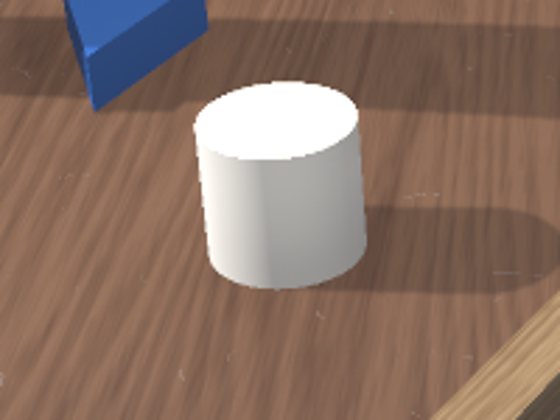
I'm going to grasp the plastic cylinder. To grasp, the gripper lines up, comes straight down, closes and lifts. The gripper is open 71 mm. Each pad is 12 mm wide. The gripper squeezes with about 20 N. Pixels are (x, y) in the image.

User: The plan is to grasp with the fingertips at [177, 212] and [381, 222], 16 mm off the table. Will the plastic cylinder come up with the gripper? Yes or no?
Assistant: Yes
